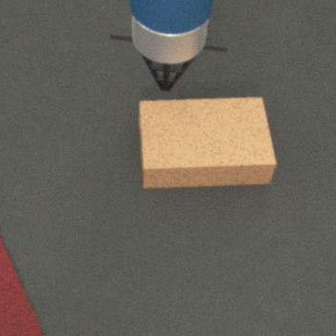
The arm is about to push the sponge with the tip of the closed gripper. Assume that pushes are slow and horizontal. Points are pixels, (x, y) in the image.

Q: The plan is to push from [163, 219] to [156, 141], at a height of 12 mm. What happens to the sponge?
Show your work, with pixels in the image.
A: In the image, it goes mostly up.
The center of mass is at [203, 141].
The push's line passes left of the center of mass.
Pushing up, left of the center of mass, turns it clockwise.
Answer: It slides, and turns clockwise by about 30° (seen from above).
